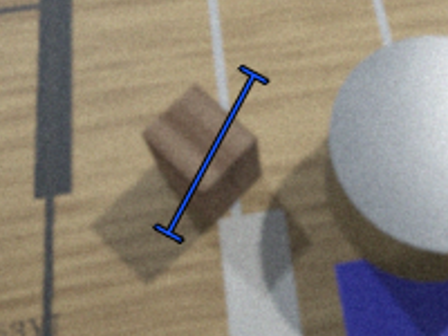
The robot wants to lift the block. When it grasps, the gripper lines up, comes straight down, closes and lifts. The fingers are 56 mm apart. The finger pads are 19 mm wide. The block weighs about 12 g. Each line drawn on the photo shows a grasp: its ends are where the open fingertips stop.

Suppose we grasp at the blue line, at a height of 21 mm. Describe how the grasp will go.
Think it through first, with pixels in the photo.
Open fingertips: (168, 233) and (253, 74)
Way in: clear.
The fingers overlap it by 14 mm from their tips.
Width at the pads: 25 mm
Once gripped, the pads press on it head-on.
Weight: about 12 g
Center of mass: (205, 155), 3 mm horizontally from the middle of where it's gripped
The pads can hold that.
Answer: It's held firmly, and lifts cleanly.
